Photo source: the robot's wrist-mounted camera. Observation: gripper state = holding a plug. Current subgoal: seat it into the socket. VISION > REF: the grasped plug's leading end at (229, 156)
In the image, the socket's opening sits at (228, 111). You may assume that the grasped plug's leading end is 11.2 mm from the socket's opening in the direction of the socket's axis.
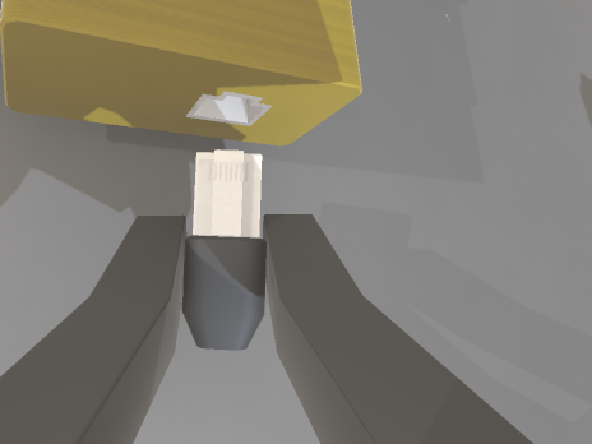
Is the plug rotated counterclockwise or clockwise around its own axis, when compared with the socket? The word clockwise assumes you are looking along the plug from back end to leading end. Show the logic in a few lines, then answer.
Across its leading end, its midline runs from (197, 155) to (260, 157)
Matched to the socket, that would run from (199, 152) to (257, 160)
So it's rolled about 24° counterclockwise
Final answer: Counterclockwise

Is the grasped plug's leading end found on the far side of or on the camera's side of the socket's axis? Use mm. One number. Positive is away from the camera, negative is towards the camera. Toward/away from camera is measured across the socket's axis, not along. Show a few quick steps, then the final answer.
Leading end at (229, 156), socket at (228, 111)
Gap along the axis ≈ 11.2 mm
Pushed straight in, it lands at (226, 101)
Its miss has a component of 10.3 px towards the camera
Scale that way ≈ 2.42 px/mm
Offset = 10.3 / 2.42 = 4.3 mm
Final answer: -4.3

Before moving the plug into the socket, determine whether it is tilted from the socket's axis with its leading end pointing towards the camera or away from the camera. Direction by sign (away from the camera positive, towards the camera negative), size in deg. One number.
-8

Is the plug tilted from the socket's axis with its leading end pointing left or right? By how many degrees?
Right, 5°

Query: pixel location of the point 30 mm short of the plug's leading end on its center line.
(222, 322)
